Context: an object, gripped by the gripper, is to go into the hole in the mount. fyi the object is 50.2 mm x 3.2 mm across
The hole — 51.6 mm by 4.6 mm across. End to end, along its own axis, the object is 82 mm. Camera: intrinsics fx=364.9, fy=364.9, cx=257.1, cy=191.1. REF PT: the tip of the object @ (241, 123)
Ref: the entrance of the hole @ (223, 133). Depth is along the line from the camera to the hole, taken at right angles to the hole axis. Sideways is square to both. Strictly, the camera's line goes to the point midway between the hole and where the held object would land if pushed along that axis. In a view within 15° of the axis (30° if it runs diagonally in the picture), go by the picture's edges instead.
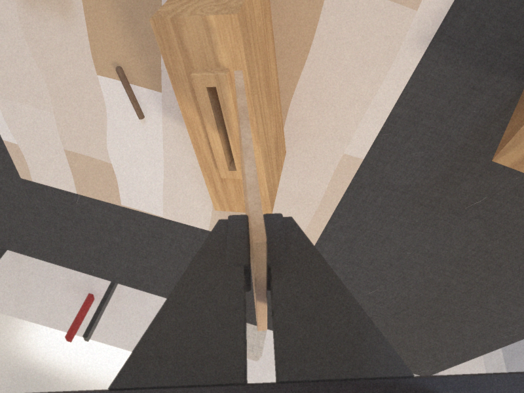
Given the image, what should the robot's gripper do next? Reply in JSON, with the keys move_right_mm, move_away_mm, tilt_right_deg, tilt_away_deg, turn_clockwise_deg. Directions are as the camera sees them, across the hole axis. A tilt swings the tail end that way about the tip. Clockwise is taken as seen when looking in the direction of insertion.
{"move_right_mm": -6.3, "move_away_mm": 19.4, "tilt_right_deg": -16, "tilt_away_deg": 8, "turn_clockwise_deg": -7}
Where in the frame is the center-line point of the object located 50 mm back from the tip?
(251, 208)
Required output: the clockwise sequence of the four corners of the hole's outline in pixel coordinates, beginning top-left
(206, 87), (215, 86), (236, 171), (228, 170)
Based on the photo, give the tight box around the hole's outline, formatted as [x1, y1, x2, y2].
[206, 86, 236, 171]
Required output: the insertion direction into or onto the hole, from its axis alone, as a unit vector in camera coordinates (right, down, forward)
[0.20, -0.73, 0.66]
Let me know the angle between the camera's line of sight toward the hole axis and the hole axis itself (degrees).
42°
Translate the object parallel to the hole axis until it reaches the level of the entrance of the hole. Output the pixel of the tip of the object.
(247, 109)
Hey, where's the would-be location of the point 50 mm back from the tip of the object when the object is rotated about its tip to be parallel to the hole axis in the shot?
(208, 210)
